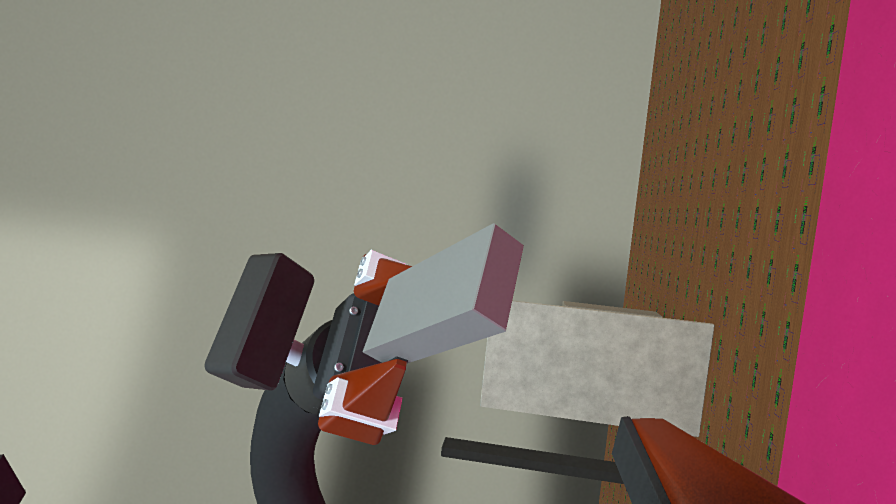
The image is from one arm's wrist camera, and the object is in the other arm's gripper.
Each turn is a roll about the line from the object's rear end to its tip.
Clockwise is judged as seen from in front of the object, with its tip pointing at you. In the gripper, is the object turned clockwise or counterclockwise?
clockwise
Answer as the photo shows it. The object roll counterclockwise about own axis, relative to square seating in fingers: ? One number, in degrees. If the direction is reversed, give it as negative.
-6
